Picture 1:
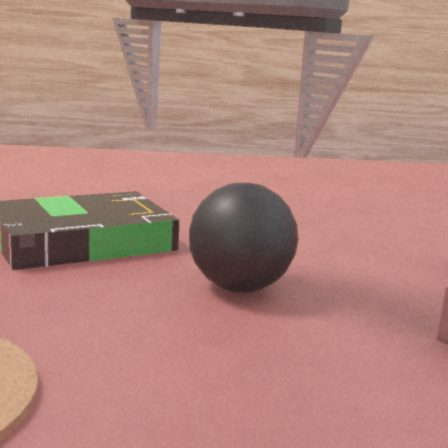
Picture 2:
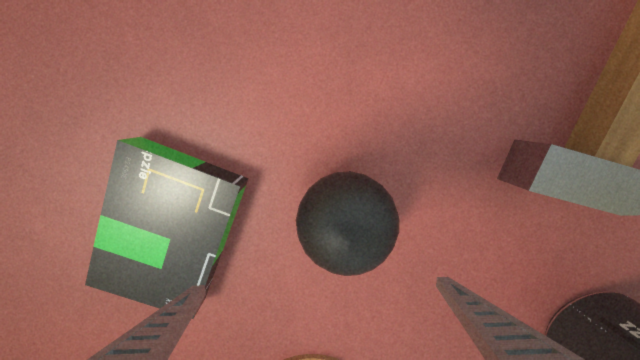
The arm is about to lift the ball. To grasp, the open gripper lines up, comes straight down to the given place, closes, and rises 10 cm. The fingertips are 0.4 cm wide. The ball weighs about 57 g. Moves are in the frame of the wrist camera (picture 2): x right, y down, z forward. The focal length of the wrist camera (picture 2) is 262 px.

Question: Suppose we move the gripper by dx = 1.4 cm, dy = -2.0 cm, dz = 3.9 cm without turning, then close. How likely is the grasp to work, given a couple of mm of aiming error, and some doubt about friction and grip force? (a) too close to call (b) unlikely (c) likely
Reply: c

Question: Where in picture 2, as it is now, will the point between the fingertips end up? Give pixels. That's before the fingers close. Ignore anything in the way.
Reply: (347, 219)
